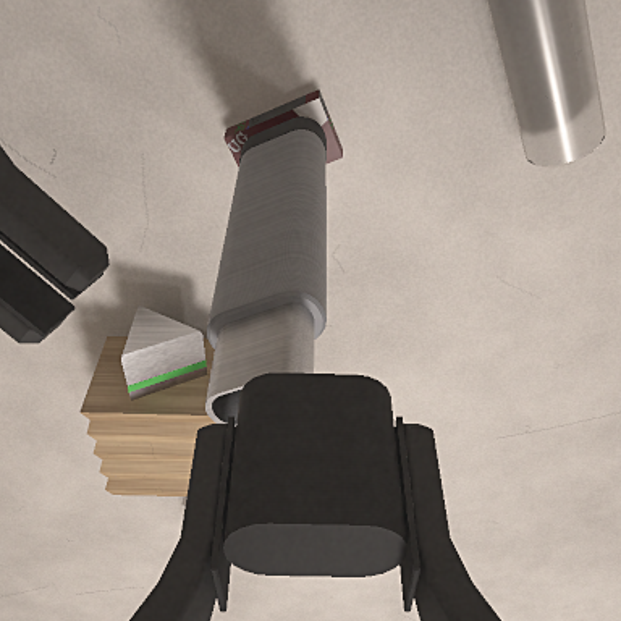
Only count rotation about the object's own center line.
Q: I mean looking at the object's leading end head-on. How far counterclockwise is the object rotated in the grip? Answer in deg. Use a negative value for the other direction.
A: 2

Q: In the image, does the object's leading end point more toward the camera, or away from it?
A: Away
